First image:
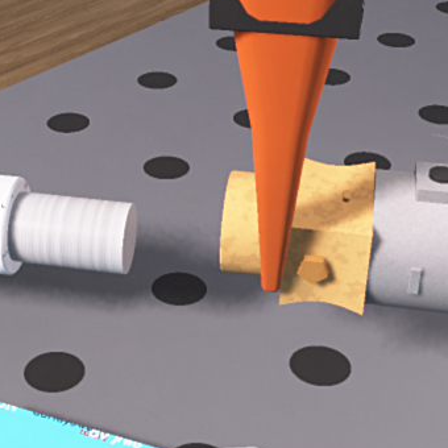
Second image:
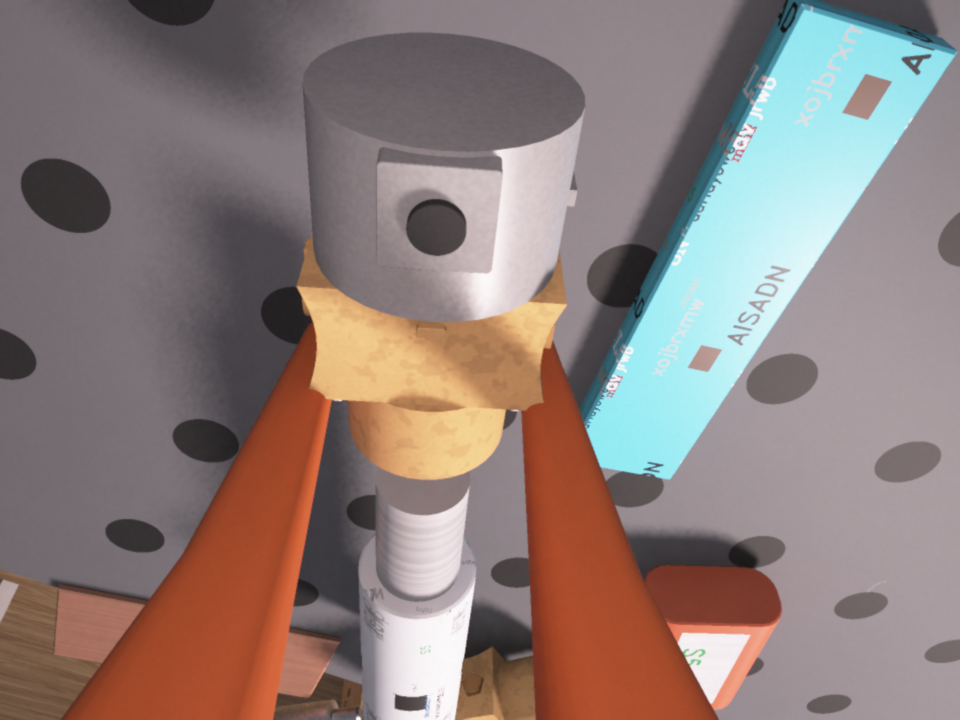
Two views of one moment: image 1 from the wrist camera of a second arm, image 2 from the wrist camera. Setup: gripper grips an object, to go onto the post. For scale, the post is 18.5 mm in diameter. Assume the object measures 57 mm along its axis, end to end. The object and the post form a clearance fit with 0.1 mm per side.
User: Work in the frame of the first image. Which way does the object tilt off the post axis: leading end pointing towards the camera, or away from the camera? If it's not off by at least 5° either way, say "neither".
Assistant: neither
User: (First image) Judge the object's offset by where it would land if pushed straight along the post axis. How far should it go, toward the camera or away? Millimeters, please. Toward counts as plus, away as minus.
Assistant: -5 mm
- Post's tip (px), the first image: (129, 238)
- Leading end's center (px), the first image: (227, 220)
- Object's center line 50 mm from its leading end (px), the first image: (433, 242)
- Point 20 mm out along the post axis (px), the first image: (206, 247)
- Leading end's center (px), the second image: (426, 420)
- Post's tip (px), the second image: (423, 476)
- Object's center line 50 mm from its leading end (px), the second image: (442, 141)
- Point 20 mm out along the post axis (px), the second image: (427, 404)
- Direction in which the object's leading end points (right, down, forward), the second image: [-0.09, 0.74, 0.67]
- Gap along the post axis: 25 mm
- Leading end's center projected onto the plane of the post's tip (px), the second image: (421, 513)
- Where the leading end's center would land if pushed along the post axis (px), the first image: (129, 210)
